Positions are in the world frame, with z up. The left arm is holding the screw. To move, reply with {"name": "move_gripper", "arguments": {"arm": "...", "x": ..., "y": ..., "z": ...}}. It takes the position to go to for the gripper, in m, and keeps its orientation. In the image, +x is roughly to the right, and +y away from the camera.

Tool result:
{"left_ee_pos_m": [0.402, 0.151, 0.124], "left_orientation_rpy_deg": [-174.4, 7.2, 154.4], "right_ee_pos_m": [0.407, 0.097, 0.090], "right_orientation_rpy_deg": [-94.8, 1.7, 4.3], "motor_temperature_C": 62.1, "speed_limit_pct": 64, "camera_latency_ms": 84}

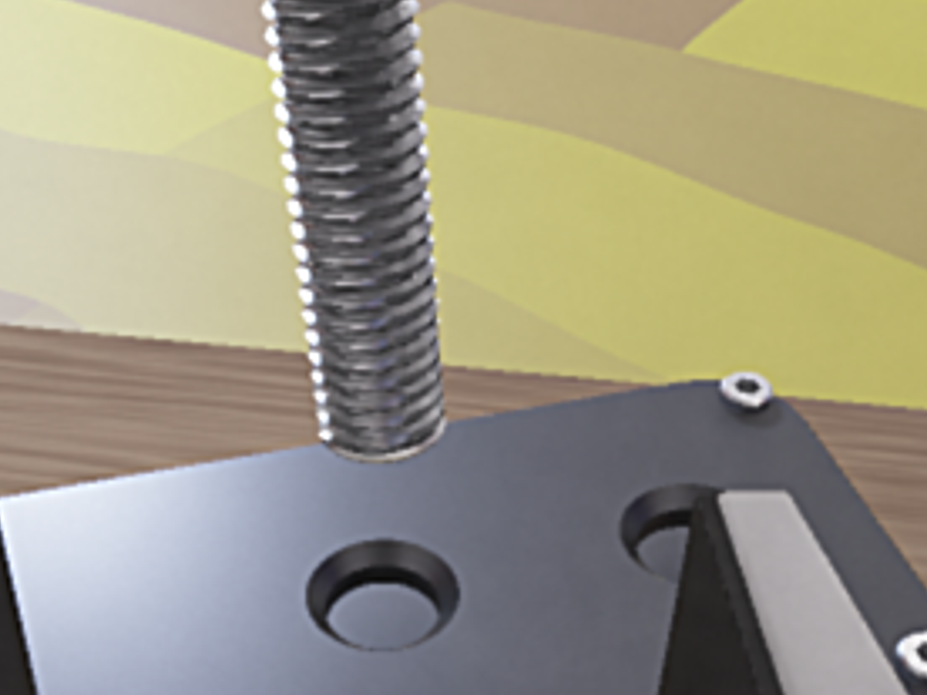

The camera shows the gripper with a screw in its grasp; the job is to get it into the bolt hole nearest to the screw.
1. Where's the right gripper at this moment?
[0.407, 0.097, 0.090]
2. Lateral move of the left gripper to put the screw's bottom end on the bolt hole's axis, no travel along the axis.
{"name": "move_gripper", "arguments": {"arm": "left", "x": 0.401, "y": 0.152, "z": 0.124}}
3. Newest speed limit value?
64%
